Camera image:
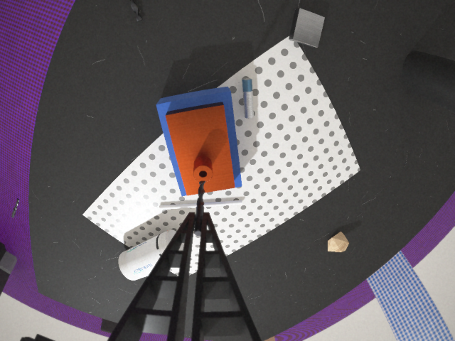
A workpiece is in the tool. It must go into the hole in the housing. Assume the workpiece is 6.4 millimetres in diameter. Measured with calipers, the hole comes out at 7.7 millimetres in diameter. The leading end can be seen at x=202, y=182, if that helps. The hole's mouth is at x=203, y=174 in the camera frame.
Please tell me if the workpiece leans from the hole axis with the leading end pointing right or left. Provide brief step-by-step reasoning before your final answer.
Leading end at x=202, y=182
50 mm back along its center line: x=199, y=220
If it were straight, that would be at x=203, y=219
The difference has a component of 4.3 px left
At about 1.34 px/mm, that's 4.3 / 1.34 = 3.2 mm
Its back end leans asin(3.2 / 50) = 4° that way, so its leading end points right
Answer: right
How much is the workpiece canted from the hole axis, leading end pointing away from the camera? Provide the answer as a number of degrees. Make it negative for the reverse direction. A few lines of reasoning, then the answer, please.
If it were straight, the workpiece would be seen about 34° from end-on
It's seen about 35° from end-on
Its back end leans 35 - 34 = 1° away from the camera, so its leading end points towards the camera
Answer: -1
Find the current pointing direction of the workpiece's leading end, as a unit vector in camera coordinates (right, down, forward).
[-0.05, -0.54, 0.84]
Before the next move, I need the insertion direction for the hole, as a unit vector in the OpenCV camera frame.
[-0.12, -0.54, 0.83]
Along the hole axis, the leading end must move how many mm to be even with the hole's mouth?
14.0 mm
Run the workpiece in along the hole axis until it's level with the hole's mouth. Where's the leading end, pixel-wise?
x=202, y=173
